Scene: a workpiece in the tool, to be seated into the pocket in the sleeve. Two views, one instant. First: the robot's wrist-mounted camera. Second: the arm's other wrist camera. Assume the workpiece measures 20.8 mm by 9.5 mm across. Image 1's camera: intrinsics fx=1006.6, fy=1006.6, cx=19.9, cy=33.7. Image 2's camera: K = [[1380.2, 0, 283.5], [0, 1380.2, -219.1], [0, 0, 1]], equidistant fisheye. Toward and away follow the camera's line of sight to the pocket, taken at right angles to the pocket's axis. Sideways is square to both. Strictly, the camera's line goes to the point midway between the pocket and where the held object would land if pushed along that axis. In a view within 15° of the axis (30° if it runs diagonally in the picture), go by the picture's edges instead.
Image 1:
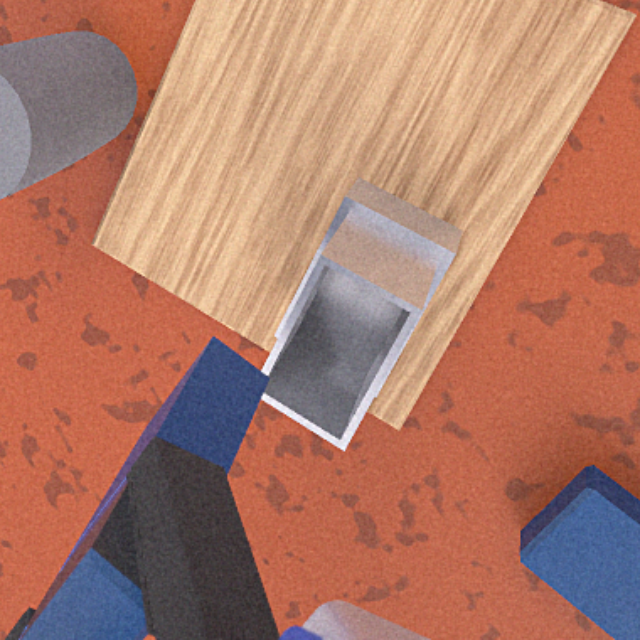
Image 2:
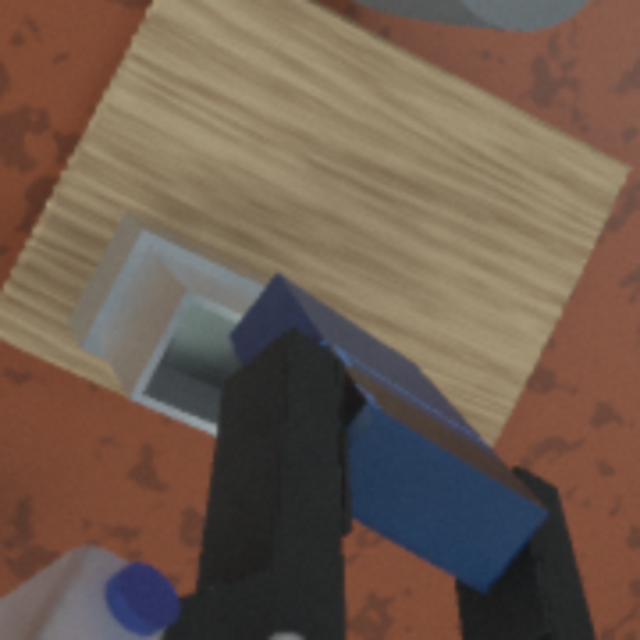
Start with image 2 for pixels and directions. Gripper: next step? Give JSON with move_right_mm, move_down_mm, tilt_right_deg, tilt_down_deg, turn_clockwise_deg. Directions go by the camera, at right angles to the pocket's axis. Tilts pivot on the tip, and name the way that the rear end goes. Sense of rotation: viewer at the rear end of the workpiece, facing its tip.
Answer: {"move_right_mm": -1.9, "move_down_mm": 12.8, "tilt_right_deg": 6, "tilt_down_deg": -1, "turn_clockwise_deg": -9}
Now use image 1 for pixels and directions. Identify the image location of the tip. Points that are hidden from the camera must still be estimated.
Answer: (206, 400)
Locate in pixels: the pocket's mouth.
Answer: (332, 353)
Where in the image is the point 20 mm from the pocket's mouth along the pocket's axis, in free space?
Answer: (305, 406)
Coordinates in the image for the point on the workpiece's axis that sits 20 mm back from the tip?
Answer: (163, 484)
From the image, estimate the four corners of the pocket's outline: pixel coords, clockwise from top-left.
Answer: (324, 265), (410, 312), (340, 440), (260, 390)
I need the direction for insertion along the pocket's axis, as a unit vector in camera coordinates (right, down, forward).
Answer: [0.47, -0.11, 0.88]
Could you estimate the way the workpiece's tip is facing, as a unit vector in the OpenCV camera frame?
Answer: [0.44, -0.22, 0.87]
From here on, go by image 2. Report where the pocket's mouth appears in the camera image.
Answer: (249, 384)
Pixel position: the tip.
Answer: (322, 348)
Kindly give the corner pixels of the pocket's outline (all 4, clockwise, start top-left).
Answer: (190, 302), (352, 372), (305, 461), (141, 394)
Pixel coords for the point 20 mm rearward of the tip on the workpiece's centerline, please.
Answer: (360, 404)
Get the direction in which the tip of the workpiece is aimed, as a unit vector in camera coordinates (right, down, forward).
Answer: [-0.17, 0.10, 0.98]
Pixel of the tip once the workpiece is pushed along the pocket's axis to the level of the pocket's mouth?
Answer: (262, 294)
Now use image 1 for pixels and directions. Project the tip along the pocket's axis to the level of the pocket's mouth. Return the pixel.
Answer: (254, 334)
